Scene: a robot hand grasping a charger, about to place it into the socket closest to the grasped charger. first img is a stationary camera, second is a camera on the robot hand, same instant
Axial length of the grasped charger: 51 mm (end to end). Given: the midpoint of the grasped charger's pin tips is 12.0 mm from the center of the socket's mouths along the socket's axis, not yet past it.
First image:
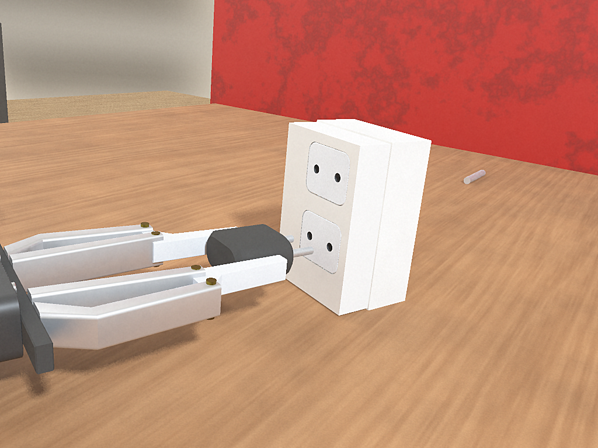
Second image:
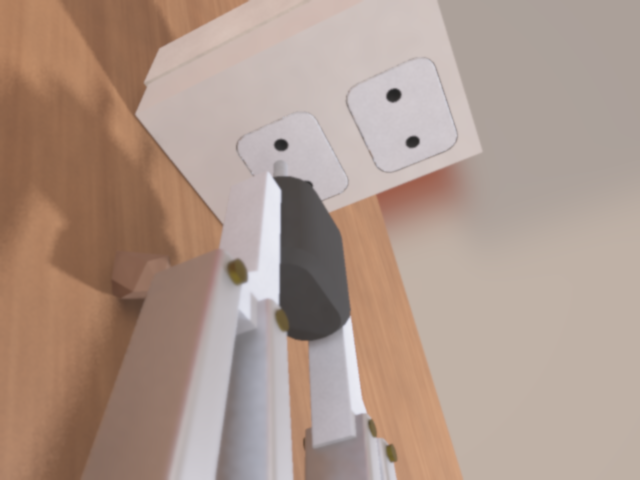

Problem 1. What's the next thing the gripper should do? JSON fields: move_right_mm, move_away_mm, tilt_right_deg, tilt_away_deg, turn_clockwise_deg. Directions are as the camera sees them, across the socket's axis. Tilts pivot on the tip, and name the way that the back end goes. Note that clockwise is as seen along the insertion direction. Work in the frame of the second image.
{"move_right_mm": 0.2, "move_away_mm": 0.2, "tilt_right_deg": 0, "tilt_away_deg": 0, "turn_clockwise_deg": 0}
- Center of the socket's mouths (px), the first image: [319, 241]
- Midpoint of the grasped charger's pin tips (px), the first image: [301, 244]
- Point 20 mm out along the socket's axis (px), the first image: [290, 246]
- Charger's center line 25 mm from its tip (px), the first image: [264, 250]
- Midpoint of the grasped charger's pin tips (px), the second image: [294, 186]
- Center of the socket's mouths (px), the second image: [294, 166]
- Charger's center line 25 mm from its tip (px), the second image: [295, 237]
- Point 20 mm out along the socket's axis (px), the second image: [294, 201]
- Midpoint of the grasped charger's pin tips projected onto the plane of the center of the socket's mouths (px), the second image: [293, 165]
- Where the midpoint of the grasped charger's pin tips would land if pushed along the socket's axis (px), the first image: [319, 241]
